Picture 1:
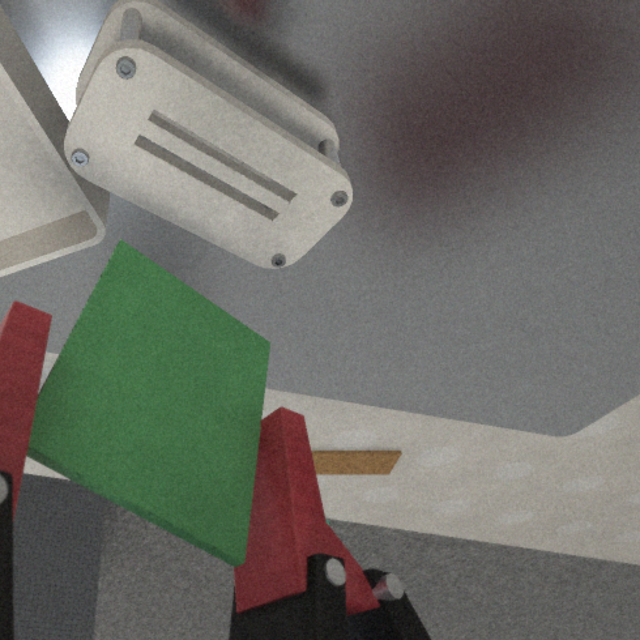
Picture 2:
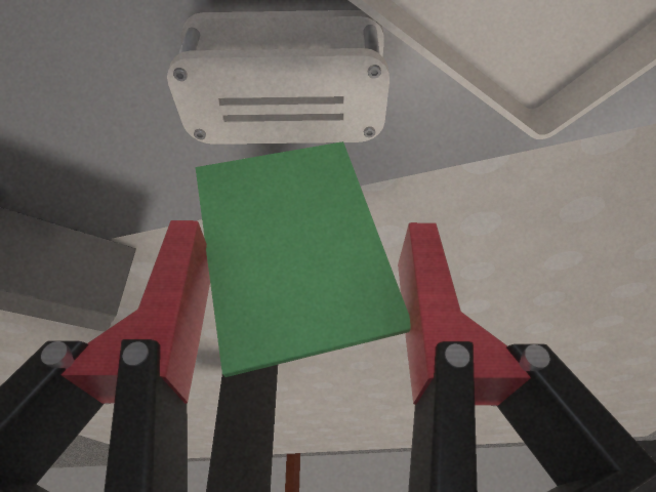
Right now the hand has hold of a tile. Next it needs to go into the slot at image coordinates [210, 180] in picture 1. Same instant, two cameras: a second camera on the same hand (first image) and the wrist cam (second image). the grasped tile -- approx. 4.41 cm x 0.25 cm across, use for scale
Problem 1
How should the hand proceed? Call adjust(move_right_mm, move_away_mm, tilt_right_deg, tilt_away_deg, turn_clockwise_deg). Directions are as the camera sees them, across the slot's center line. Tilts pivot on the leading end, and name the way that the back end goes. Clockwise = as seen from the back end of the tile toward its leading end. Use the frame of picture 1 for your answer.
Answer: adjust(4.4, -6.4, 10, 11, -2)
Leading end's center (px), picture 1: [196, 296]
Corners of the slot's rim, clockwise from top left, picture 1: [139, 134], [279, 213], [272, 221], [133, 144]
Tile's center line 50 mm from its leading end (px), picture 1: [149, 456]
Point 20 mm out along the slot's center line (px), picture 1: [212, 229]
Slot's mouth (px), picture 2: [281, 101]
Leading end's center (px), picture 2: [271, 156]
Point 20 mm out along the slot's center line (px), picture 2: [277, 139]
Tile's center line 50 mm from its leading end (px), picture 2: [309, 307]
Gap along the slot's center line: 36.2 mm
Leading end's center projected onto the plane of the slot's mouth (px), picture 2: [278, 82]
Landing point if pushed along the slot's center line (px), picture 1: [195, 202]
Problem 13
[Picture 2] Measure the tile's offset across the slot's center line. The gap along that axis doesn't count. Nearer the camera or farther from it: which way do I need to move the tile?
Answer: Farther from it.
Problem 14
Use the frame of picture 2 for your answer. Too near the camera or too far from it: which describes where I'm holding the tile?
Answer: Too near the camera.
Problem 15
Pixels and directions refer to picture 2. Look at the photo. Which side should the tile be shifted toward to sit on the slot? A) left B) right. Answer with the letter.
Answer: B
